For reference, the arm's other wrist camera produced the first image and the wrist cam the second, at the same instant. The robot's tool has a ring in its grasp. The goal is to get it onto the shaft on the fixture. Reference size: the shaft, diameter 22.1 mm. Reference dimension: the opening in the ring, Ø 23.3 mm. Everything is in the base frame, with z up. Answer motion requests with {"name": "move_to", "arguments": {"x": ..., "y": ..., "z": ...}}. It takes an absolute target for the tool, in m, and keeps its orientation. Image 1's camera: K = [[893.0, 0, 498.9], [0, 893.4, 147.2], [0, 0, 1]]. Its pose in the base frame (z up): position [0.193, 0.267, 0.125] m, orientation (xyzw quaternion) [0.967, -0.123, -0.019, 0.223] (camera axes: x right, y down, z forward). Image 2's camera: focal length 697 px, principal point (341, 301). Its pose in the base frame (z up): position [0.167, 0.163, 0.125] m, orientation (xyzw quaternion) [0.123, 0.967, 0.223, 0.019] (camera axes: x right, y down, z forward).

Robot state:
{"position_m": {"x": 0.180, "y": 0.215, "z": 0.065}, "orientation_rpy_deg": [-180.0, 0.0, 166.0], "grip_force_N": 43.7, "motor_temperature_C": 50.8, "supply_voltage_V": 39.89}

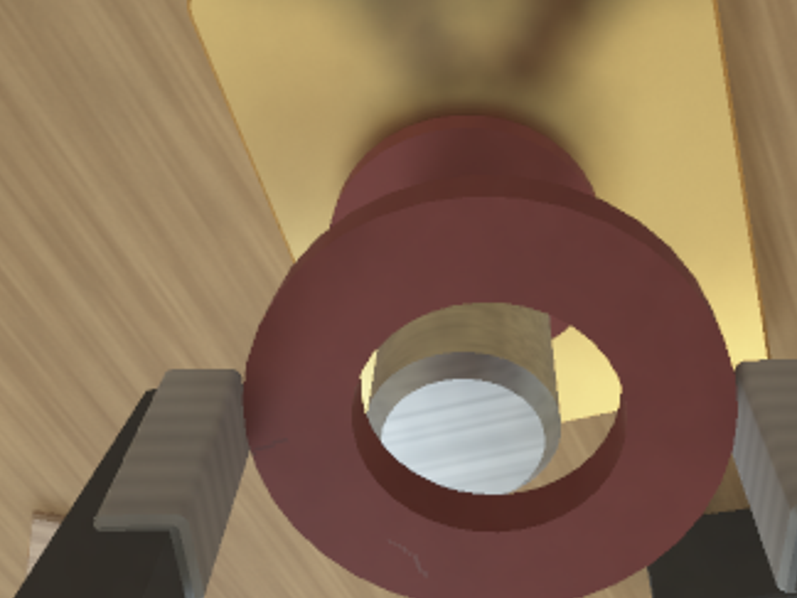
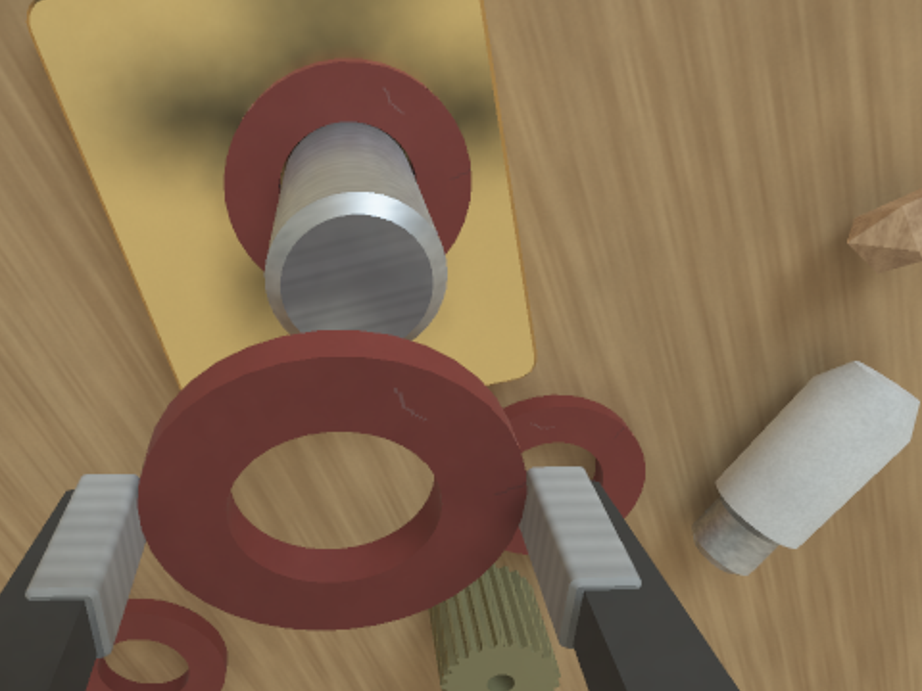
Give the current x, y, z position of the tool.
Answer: {"x": 0.180, "y": 0.215, "z": 0.065}
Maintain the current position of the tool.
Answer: {"name": "move_to", "arguments": {"x": 0.180, "y": 0.215, "z": 0.065}}
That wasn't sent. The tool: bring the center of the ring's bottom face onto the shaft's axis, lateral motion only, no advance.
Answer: {"name": "move_to", "arguments": {"x": 0.173, "y": 0.198, "z": 0.065}}
